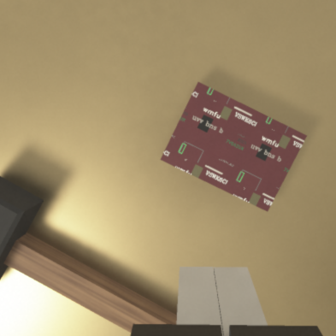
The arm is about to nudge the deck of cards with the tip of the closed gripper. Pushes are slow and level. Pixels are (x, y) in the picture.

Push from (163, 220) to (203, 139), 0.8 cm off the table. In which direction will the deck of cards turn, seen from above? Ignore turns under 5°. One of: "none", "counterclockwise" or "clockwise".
clockwise
